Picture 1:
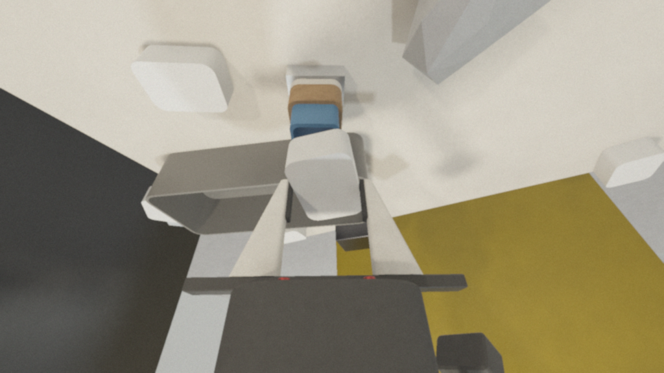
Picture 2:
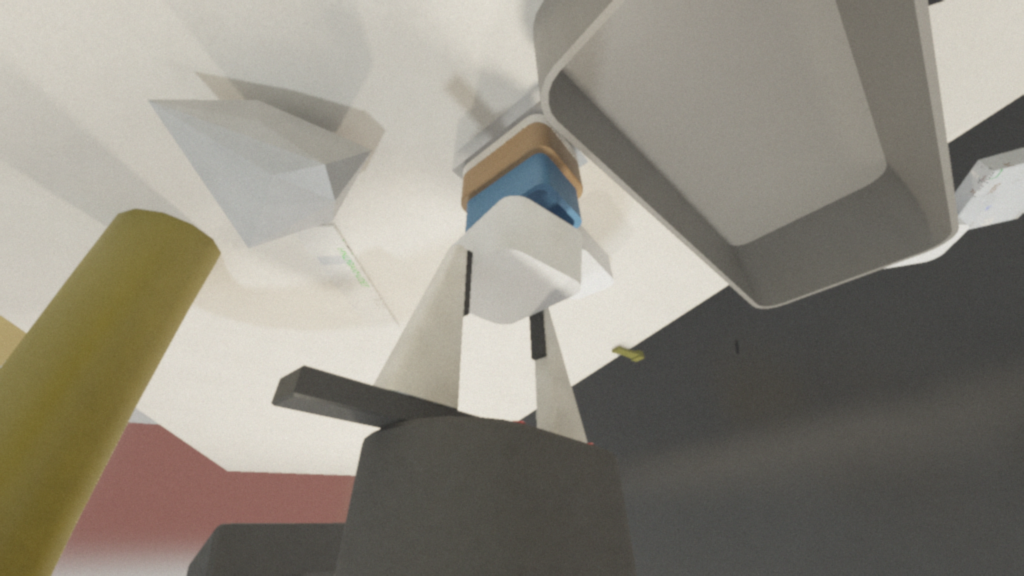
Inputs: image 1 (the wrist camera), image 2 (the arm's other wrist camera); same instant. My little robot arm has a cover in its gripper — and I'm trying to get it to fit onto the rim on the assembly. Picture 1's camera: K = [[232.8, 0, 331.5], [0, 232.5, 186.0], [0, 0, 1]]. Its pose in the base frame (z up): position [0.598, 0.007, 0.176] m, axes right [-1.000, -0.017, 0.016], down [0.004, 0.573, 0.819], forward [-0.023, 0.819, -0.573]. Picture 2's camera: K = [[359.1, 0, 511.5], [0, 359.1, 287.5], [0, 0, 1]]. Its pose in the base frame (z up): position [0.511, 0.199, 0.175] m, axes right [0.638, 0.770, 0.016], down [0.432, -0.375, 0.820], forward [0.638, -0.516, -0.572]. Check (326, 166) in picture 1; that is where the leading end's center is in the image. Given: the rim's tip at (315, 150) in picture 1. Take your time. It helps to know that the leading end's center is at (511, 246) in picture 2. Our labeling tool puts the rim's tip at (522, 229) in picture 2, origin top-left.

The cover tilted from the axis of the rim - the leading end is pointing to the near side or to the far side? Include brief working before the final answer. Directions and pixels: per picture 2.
If it were straight, the cover would be seen about 48° from end-on
It's seen about 54° from end-on
Its rear end leans 54 - 48 = 6° to the far side, so its leading end points to the near side
=> near side
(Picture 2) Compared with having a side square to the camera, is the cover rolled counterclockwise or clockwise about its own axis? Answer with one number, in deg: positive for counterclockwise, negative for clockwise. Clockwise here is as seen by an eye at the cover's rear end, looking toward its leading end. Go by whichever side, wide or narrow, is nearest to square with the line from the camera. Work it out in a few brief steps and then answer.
Across its leading end, its midline runs from (472, 225) to (545, 264)
Square to the camera, that would run from (466, 239) to (555, 252)
So it's rolled about 31° clockwise
=> -31
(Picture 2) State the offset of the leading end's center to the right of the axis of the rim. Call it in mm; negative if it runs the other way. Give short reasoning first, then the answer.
Leading end at (511, 246), rim at (522, 229)
Gap along the axis ≈ 15.1 mm
Pushed straight on, it lands at (510, 220)
Its miss has a component of 11.2 px left
Scale that way ≈ 2.23 px/mm
Offset = 11.2 / 2.23 = 5.0 mm
=> -5.0
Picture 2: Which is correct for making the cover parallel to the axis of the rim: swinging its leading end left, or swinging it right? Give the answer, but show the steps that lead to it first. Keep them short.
Leading end at (511, 246)
20 mm back along its center line: (505, 287)
If it were straight, that would be at (512, 285)
The difference has a component of 7.0 px left
At about 2.58 px/mm, that's 7.0 / 2.58 = 2.7 mm
Its rear end leans asin(2.7 / 20) = 8° that way, so its leading end points right
=> left
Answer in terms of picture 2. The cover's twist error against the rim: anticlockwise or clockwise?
The twist error is anticlockwise.
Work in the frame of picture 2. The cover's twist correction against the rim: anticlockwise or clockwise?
The twist correction is clockwise.
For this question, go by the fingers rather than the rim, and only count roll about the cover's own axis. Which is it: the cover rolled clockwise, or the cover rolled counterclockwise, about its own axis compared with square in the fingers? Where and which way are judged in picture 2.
counterclockwise
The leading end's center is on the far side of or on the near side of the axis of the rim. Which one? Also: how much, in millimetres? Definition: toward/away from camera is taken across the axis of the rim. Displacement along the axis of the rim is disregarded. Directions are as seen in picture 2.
near side, 5.8 mm
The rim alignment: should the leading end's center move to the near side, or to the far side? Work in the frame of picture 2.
far side
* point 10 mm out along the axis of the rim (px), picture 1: (315, 161)
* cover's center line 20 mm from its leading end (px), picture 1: (327, 188)
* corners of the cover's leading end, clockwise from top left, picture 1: (284, 140), (346, 126), (360, 188), (311, 197)
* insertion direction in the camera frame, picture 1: [-0.02, -0.82, 0.57]
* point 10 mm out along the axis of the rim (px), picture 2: (523, 245)
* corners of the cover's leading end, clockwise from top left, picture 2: (442, 253), (512, 188), (591, 237), (510, 285)
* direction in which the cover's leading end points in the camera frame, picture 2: [0.12, -0.86, 0.49]
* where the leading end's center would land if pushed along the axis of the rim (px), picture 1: (326, 150)
